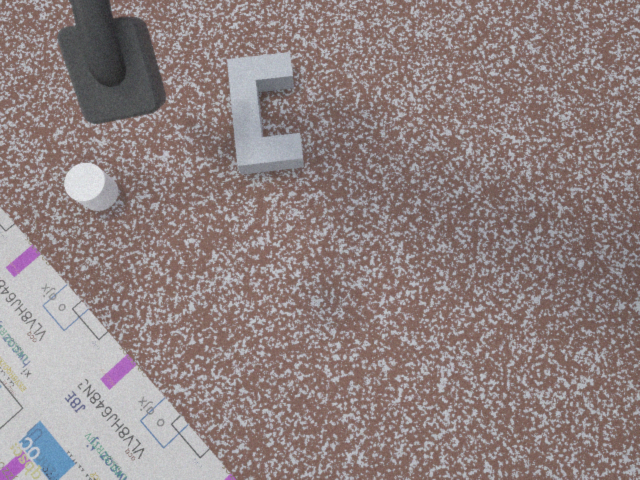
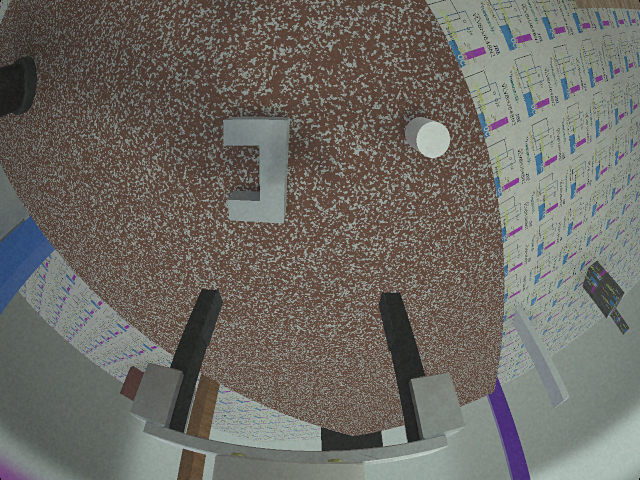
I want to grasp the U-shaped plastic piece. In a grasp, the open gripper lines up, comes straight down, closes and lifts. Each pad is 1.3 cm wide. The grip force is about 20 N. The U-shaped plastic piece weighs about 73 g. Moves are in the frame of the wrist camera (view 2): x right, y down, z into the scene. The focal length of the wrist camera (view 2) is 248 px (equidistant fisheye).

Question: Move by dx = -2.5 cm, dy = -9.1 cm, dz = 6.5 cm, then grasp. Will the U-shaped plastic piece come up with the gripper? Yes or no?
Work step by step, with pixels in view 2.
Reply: Open fingertips: (224, 180) and (334, 179)
Their height above the table: 1.9 cm
Way in: clear.
The fingers overlap it by 0.3 cm from their tips.
Width at the pads: 2.2 cm
Once gripped, the pads press on it head-on.
Weight: about 73 g
Center of mass: (262, 170), 1.2 cm horizontally from the middle of where it's gripped
The pads can hold that.
Answer: Yes

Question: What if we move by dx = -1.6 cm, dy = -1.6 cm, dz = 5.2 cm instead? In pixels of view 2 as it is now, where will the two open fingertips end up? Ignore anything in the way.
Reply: (226, 263) and (346, 265)

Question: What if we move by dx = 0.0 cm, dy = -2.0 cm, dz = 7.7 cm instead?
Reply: (251, 257) and (361, 258)

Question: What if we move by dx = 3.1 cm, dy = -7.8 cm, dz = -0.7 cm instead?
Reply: (265, 168) and (429, 174)

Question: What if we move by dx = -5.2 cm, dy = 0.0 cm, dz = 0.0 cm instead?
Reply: (157, 290) and (297, 299)

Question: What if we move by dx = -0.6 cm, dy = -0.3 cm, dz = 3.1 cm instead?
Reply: (228, 283) and (362, 285)

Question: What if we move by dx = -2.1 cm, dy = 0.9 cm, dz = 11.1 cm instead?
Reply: (241, 281) and (335, 283)

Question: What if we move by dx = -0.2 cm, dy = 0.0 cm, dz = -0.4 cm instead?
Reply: (215, 296) and (378, 299)

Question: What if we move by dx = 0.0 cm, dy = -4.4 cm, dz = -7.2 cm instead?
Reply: (148, 219) and (431, 219)
